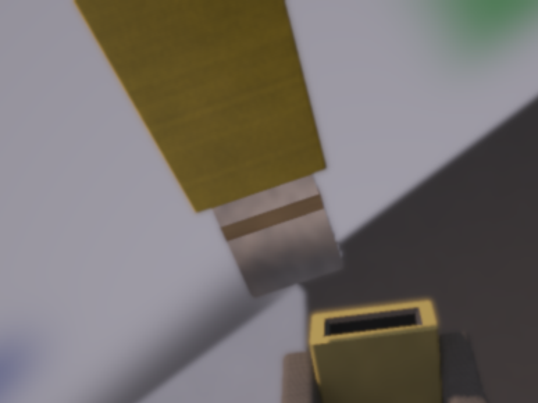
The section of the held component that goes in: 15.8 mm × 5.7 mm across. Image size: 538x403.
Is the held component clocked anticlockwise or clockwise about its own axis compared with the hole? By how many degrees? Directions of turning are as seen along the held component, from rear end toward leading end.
anticlockwise, 4°
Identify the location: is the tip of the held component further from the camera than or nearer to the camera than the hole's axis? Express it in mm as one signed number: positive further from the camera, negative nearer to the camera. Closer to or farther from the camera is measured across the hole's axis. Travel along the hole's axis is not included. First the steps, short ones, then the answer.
Leading end at (298, 277), hole at (372, 321)
Gap along the axis ≈ 12.3 mm
Pushed straight in, it lands at (311, 344)
Its miss has a component of 13.0 px nearer to the camera
Scale that way ≈ 2.5 px/mm
Offset = 13.0 / 2.5 = 5.2 mm
Answer: -5.2
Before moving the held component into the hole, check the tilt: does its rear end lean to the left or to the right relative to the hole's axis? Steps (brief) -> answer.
Leading end at (298, 277)
30 mm back along its center line: (220, 84)
If it were straight, that would be at (259, 75)
The difference has a component of 39.6 px to the left
At about 7.24 px/mm, that's 39.6 / 7.24 = 5.5 mm
Its rear end leans asin(5.5 / 30) = 11° that way, so its leading end points to the right
Answer: left
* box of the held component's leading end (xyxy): [254, 257, 343, 298]
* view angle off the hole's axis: 64°
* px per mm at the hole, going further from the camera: 2.4
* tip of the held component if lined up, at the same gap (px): (363, 256)
